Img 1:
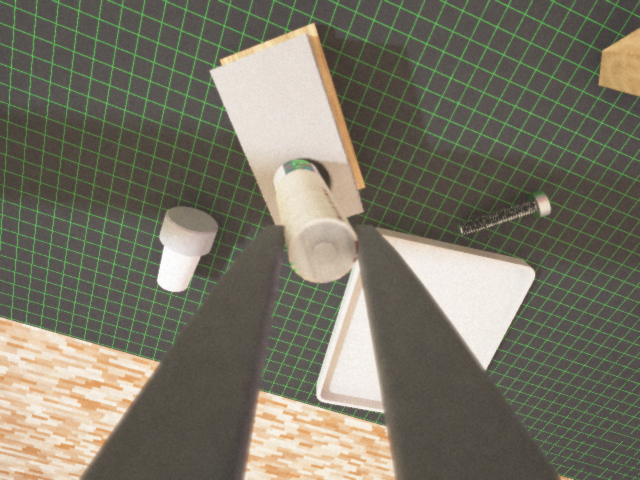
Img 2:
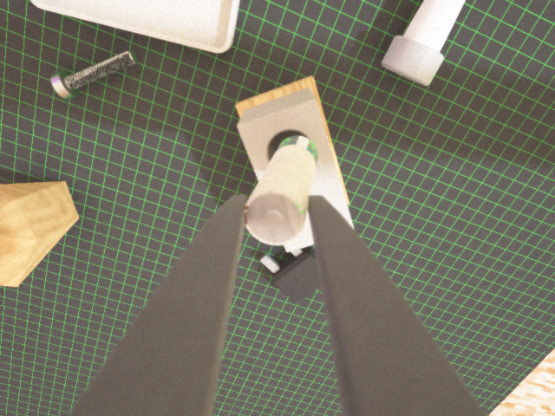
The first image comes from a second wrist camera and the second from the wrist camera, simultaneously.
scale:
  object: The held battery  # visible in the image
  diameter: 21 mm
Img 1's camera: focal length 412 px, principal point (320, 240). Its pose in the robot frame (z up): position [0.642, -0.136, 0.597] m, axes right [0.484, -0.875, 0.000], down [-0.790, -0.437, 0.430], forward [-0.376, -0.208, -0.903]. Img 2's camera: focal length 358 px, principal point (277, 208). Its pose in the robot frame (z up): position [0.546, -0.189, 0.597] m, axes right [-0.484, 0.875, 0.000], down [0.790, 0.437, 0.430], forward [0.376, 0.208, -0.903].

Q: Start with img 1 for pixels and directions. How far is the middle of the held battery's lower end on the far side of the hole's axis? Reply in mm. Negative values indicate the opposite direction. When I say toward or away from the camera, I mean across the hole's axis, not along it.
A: -0.7
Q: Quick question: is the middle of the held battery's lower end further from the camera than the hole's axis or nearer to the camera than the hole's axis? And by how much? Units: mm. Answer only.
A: 0.7 mm nearer
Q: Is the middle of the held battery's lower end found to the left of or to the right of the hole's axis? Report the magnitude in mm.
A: 3.9 mm left
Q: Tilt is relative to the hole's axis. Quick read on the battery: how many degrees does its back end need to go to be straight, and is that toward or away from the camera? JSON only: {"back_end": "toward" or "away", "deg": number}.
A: {"back_end": "away", "deg": 2}
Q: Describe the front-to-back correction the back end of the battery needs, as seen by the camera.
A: Leaning away from the camera
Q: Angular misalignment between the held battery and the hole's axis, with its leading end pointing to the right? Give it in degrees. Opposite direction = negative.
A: -9
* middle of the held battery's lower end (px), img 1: (297, 182)
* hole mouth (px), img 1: (305, 184)
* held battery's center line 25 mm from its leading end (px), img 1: (304, 201)
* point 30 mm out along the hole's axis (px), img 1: (303, 208)
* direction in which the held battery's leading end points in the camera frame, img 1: [-0.16, -0.41, 0.90]
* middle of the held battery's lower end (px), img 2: (297, 155)
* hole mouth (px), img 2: (289, 152)
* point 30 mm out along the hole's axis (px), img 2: (291, 172)
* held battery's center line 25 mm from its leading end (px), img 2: (290, 172)
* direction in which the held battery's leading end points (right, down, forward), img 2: [0.16, -0.43, 0.89]
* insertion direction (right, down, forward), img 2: [0.00, -0.43, 0.90]
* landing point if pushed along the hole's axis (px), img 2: (297, 154)
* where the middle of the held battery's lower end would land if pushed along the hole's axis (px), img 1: (297, 181)
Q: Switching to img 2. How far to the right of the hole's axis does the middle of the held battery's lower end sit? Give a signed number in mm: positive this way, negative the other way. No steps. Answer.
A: 3.5
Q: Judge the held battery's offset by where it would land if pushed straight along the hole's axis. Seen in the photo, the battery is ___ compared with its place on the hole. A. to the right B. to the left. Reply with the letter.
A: A
